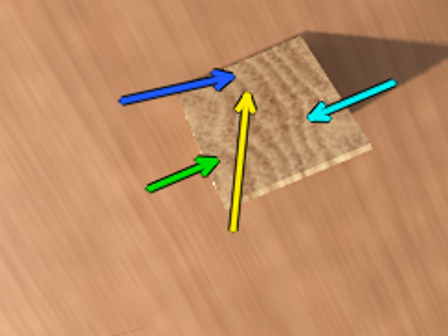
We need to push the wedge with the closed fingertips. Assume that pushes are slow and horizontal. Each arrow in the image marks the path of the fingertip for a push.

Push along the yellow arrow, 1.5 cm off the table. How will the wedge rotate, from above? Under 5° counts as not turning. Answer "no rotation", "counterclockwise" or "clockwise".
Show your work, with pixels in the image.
The push goes from (233, 229) to (247, 95).
In the image, it goes mostly up.
The center of mass is at (266, 128).
The push's line passes left of the center of mass.
Pushing up, left of the center of mass, turns it clockwise.
Answer: clockwise
